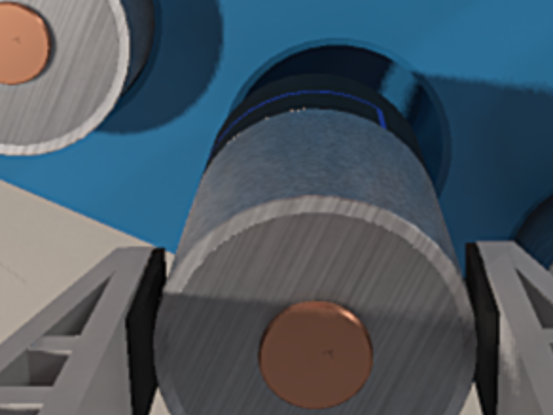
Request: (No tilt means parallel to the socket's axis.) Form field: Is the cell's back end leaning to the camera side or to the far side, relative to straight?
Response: The back end leans 2° to the camera side.
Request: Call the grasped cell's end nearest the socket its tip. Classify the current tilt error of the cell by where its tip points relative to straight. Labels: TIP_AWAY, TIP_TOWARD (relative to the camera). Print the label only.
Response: TIP_AWAY
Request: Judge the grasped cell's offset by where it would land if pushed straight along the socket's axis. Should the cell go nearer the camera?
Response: Yes
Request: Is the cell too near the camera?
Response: No
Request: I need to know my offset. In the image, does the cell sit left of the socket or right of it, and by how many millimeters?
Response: Left of it, 3 mm
